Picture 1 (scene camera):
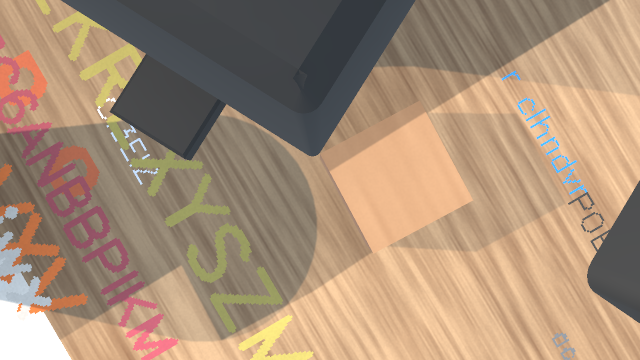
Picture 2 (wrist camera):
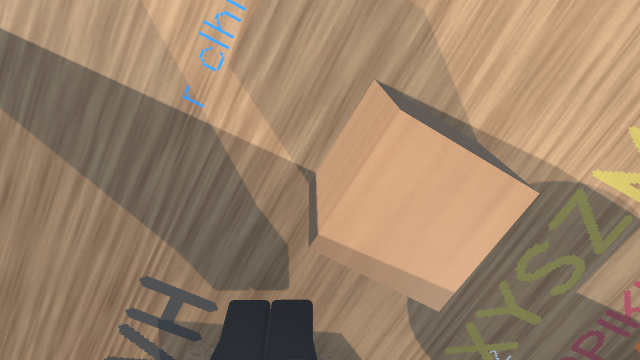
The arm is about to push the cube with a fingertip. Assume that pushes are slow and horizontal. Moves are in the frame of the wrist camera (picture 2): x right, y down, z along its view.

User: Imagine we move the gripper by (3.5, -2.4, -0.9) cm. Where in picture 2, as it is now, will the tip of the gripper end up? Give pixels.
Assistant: (412, 234)

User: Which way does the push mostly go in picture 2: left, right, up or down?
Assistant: right

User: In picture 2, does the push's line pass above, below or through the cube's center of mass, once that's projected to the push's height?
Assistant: Below it

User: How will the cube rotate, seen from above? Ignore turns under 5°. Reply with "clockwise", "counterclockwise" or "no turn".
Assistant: counterclockwise

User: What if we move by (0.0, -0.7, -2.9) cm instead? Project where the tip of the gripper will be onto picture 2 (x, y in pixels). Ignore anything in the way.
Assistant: (255, 337)
